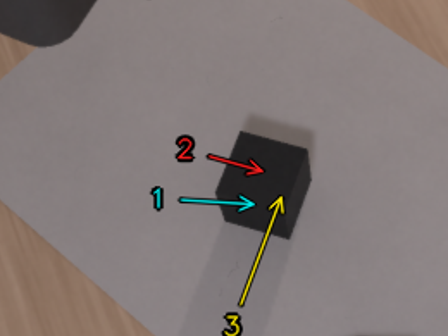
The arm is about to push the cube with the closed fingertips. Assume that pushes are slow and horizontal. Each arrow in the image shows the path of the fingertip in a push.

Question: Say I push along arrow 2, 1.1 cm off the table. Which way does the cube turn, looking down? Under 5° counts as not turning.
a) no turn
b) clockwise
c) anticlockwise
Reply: b
